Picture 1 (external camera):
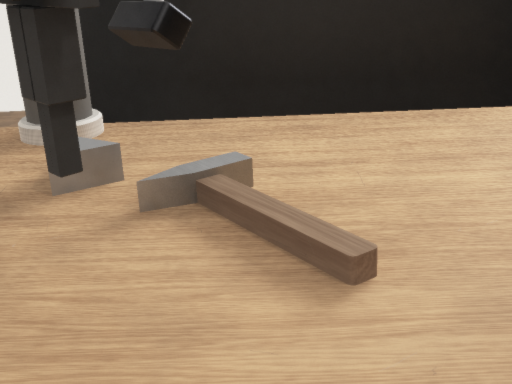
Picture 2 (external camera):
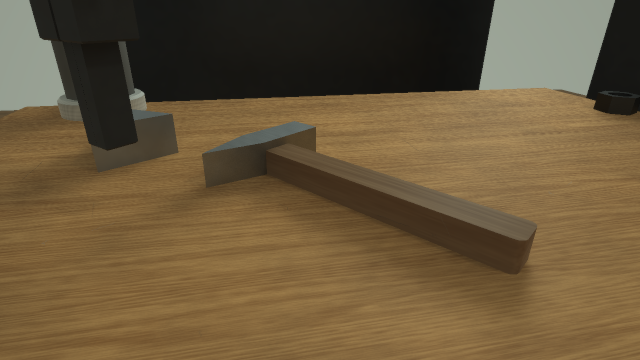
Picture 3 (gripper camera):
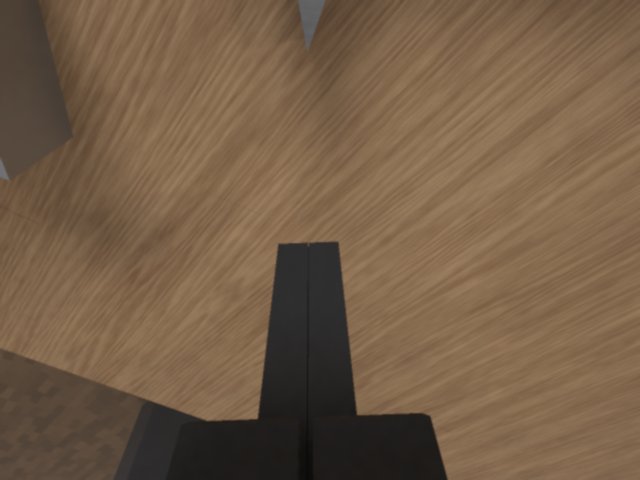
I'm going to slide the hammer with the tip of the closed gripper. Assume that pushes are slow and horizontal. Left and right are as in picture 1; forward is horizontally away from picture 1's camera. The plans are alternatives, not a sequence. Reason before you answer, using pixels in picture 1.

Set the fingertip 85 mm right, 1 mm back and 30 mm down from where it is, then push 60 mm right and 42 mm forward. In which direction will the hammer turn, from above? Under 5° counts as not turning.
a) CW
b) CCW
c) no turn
Center of mass: [210, 183]
Path: [193, 208] to [277, 184]
Looking along the push, its line passes 45 mm right of the center of mass.
Pushing on the right turns it counterclockwise.
Answer: b

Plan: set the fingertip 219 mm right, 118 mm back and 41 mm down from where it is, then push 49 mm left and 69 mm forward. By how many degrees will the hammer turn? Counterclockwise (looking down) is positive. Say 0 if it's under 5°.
Center of mass: [210, 183]
Path: [428, 299] to [323, 246]
Looking along the push, its line passes 1 mm right of the center of mass.
That leaves almost no lever to turn it.
Answer: 0
